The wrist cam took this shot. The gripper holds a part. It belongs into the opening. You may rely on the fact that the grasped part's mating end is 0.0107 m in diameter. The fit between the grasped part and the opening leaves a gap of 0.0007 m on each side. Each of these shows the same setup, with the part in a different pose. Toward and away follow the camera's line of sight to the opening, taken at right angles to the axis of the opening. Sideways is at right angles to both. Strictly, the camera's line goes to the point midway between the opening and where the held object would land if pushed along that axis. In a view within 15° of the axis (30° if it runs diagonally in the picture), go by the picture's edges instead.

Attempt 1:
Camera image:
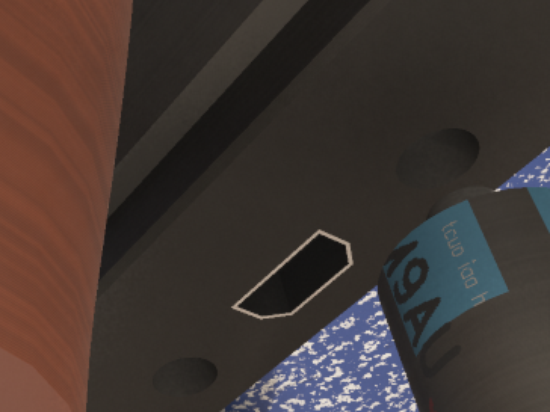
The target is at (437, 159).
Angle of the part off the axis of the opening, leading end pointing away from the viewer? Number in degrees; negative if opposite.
-0.1
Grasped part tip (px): (462, 211)
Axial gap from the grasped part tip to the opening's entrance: 12 mm

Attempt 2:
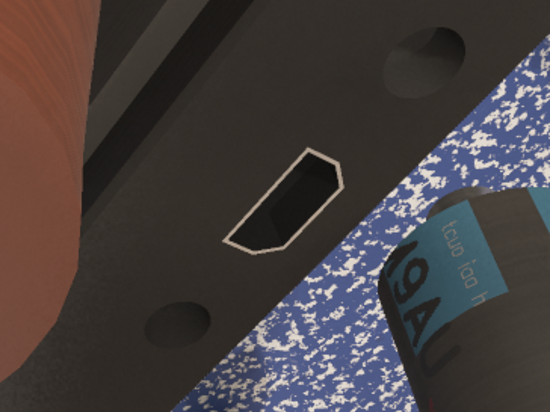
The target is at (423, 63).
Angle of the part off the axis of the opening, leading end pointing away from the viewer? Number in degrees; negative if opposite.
-3.5
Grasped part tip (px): (462, 211)
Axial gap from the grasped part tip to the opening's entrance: 21 mm

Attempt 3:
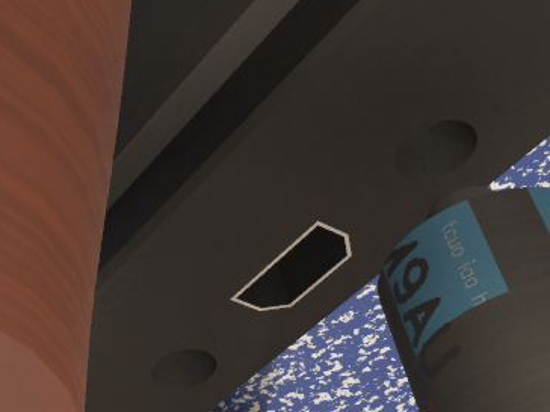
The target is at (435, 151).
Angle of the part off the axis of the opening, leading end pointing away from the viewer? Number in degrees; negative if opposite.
0.0
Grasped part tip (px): (462, 211)
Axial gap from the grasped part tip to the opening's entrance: 13 mm

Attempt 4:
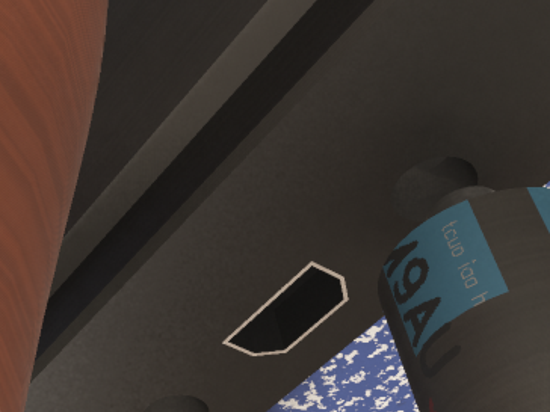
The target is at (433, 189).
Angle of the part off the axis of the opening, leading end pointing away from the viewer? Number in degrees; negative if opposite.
-4.3
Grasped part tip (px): (462, 211)
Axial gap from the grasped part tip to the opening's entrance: 3 mm

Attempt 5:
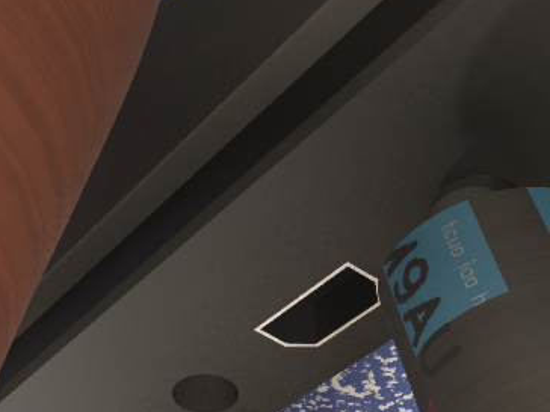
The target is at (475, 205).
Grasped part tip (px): (462, 211)
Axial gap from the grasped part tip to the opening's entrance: 2 mm

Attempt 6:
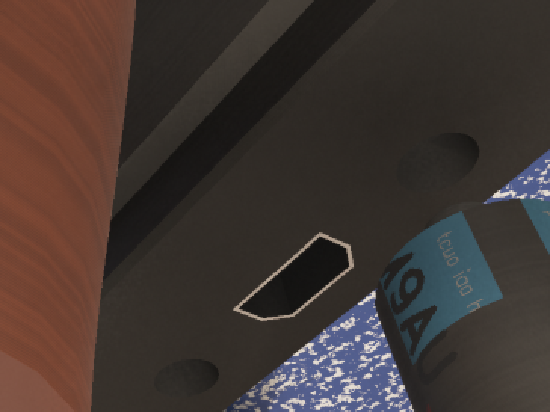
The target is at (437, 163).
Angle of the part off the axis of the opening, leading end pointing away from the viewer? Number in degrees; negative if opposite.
2.5
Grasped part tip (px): (458, 227)
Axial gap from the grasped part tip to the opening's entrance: 12 mm

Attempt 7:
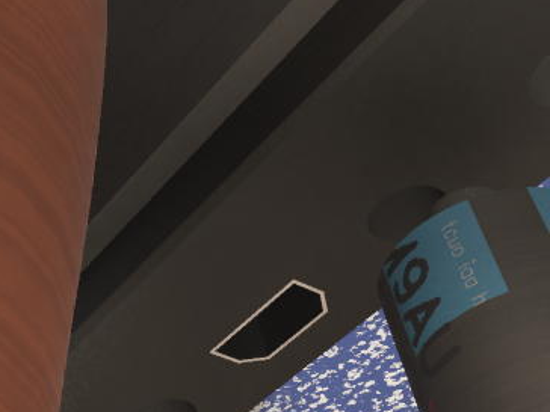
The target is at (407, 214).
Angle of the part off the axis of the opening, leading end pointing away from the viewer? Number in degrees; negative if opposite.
0.0
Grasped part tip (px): (462, 211)
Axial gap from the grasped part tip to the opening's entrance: 8 mm

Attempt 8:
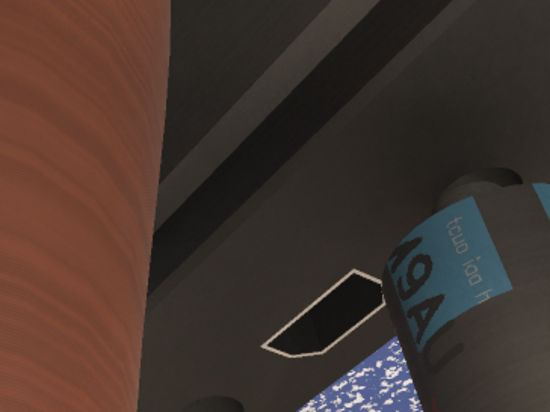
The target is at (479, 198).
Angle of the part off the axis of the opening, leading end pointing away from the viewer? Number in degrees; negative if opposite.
-0.7
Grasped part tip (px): (467, 206)
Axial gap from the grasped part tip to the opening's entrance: 2 mm
